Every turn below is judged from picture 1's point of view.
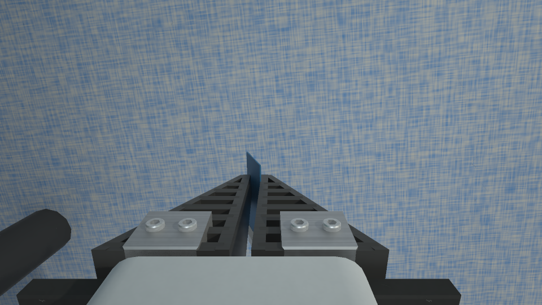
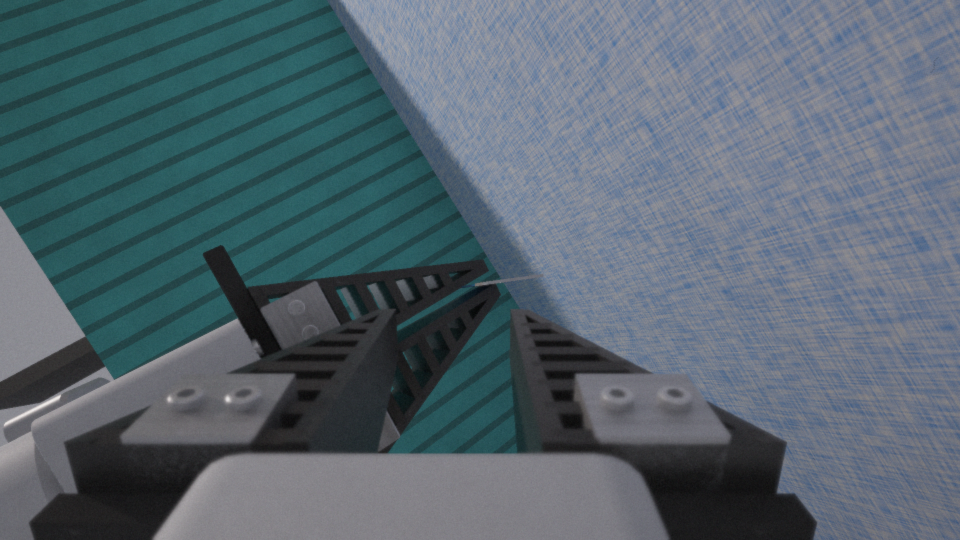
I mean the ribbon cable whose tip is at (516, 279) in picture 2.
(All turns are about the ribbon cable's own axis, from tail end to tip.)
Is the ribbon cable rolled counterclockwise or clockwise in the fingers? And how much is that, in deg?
Counterclockwise, 20.3 degrees
